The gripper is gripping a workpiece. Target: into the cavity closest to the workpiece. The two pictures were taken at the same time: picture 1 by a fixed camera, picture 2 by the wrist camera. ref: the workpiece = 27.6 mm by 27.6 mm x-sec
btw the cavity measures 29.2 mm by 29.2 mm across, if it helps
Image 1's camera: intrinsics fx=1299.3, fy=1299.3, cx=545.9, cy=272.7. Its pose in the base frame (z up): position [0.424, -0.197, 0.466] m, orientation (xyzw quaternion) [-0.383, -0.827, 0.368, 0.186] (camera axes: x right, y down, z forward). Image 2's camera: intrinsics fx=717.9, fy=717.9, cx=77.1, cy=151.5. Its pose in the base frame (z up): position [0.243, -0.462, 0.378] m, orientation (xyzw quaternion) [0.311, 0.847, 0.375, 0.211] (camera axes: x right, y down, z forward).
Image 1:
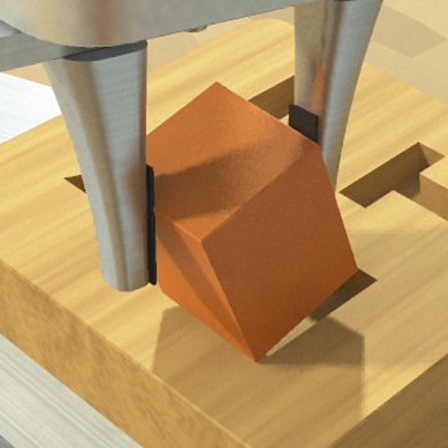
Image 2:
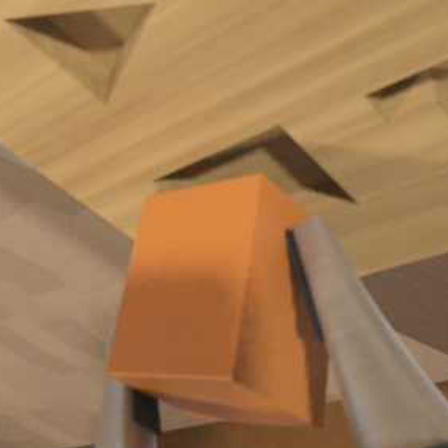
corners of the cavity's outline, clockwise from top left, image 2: (151,181), (279,124), (359,204), (234,247)
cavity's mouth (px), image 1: (275,284)
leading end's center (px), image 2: (240,216)
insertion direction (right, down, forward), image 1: [-0.03, 0.75, 0.66]
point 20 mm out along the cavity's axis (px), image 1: (263,206)
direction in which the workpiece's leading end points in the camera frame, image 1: [0.08, 0.61, 0.79]
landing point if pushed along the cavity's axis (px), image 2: (240,201)
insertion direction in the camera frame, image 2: [0.12, -0.77, 0.63]
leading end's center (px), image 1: (261,282)
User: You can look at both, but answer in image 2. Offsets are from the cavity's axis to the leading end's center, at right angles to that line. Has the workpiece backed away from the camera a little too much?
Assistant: Yes
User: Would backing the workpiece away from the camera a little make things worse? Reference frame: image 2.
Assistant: Yes
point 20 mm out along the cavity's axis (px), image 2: (257,280)
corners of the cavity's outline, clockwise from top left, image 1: (171,288), (281,220), (377,280), (268,356)
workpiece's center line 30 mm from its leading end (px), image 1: (219,182)
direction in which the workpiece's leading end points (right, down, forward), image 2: [0.24, -0.85, 0.46]
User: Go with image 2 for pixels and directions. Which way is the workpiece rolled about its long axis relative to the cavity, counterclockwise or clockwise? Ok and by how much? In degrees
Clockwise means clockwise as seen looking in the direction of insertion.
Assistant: 0°
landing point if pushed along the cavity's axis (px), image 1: (263,296)
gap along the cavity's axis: 3.7 mm
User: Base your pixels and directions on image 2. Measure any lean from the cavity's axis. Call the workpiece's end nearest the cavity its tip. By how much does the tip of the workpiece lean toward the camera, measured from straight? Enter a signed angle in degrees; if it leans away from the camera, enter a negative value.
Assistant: 9°
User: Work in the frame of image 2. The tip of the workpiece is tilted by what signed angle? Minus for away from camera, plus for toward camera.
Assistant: +9°
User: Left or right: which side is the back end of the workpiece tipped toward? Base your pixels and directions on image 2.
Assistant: Left
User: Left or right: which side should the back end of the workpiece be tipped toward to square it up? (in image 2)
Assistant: Right
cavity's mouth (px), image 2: (254,192)
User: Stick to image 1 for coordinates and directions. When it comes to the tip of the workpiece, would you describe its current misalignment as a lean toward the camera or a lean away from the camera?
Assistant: Away
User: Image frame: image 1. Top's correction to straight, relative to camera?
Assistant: 9° away from the camera.
